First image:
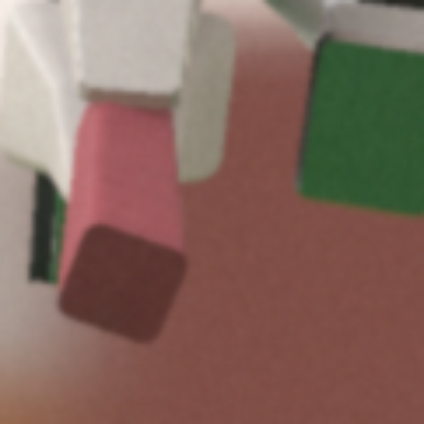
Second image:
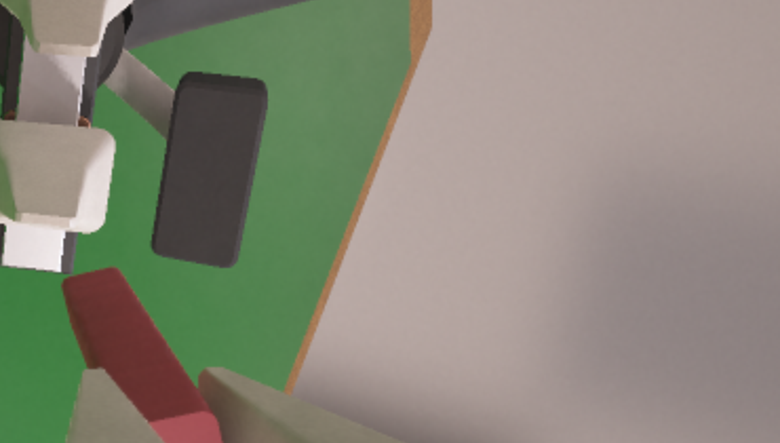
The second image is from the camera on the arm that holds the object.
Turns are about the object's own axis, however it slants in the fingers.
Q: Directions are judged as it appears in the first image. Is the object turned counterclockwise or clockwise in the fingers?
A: Clockwise
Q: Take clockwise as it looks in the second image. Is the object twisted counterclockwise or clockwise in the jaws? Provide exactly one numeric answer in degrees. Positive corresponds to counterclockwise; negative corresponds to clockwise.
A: +16
